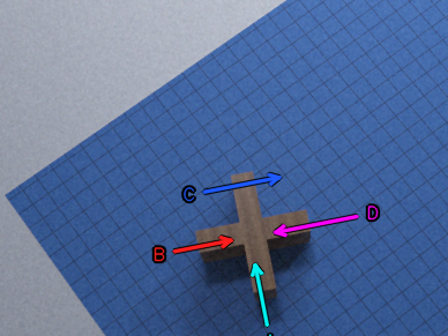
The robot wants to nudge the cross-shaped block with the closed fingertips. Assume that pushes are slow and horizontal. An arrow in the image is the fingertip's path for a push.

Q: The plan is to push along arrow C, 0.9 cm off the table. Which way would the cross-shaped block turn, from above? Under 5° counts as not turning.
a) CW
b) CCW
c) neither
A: a
